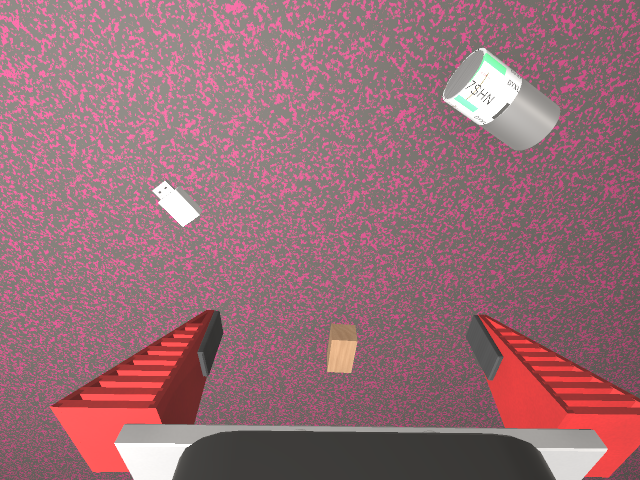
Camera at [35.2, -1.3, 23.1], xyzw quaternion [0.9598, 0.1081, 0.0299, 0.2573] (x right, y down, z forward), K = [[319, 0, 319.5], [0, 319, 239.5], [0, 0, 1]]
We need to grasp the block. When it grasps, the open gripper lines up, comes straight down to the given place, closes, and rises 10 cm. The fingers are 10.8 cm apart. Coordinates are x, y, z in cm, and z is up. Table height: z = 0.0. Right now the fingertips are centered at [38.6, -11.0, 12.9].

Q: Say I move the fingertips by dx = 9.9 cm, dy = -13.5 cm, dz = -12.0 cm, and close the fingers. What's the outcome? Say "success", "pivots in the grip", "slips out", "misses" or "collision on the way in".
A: collision on the way in
